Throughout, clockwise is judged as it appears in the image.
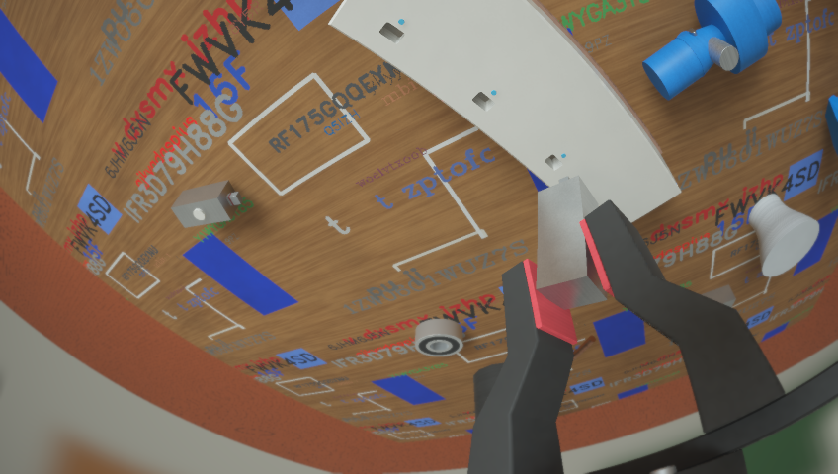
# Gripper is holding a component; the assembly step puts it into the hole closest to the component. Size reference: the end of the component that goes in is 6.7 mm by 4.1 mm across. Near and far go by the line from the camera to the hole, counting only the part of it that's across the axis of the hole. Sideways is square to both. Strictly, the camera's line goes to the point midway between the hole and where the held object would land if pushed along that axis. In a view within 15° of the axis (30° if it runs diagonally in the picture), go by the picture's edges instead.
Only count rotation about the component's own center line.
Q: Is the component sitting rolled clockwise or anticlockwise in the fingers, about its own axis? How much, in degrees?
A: 8 deg clockwise
